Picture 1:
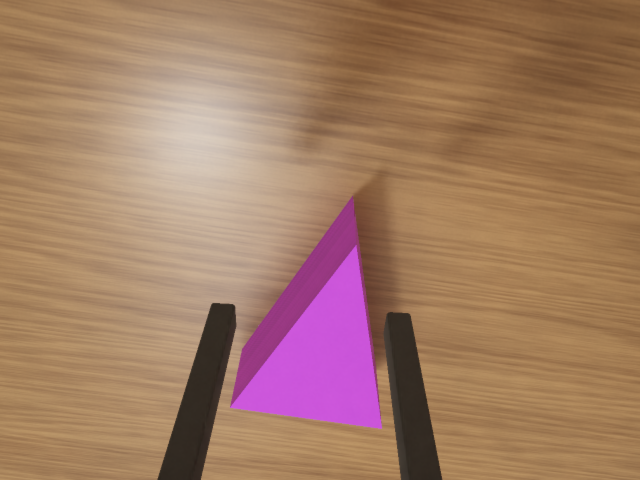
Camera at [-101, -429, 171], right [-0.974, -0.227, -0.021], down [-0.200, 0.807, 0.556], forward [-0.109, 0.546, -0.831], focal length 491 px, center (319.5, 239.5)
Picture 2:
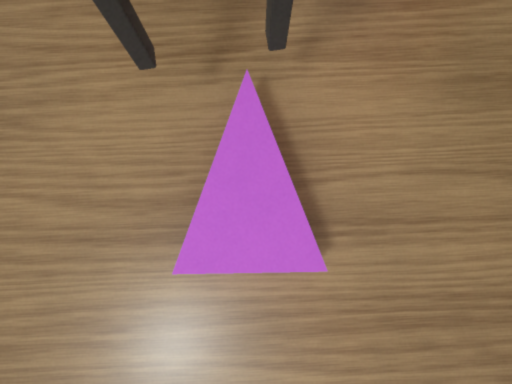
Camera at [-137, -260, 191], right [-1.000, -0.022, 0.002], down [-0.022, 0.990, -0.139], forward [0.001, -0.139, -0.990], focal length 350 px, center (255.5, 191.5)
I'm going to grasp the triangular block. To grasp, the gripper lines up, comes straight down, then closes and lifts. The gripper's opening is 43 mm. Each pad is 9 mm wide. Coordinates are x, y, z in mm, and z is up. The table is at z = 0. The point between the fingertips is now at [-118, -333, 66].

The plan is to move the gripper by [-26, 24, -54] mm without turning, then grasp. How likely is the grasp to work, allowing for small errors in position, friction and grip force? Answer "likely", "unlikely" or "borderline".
unlikely

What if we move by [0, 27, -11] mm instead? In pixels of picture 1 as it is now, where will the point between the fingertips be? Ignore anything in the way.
[294, 355]
